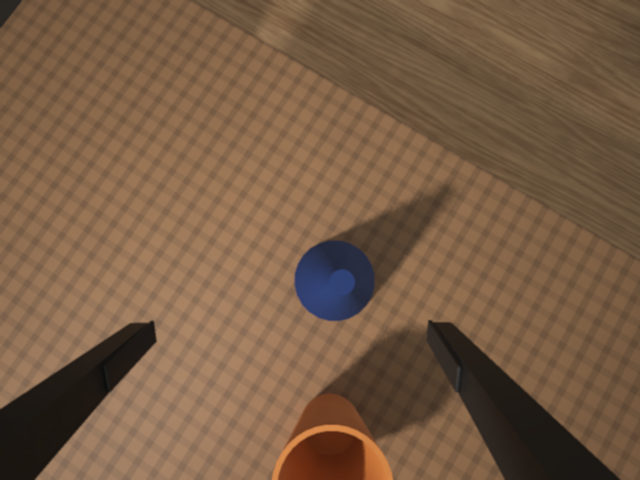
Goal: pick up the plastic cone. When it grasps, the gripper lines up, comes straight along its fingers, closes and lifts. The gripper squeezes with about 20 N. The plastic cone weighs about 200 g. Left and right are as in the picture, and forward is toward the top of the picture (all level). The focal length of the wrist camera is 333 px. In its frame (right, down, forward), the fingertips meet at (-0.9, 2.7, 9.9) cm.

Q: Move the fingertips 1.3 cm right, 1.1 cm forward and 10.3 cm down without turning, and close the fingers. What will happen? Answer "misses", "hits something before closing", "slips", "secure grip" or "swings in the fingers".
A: secure grip
